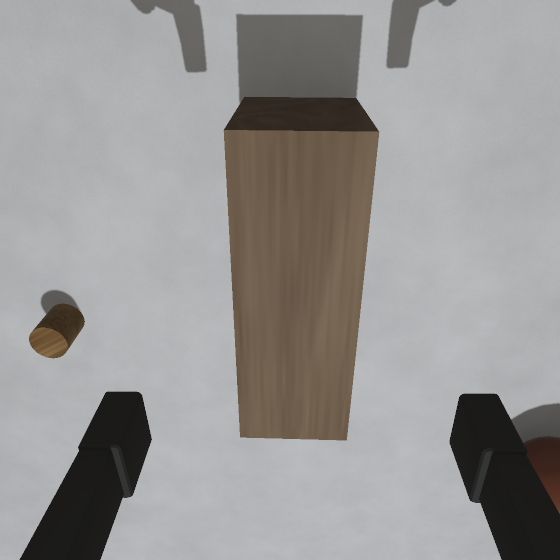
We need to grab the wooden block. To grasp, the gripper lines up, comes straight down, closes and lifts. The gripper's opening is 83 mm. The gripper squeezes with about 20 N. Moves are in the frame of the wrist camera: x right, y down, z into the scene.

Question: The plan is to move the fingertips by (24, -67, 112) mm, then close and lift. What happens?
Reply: A finger hits the wooden block on the way in.
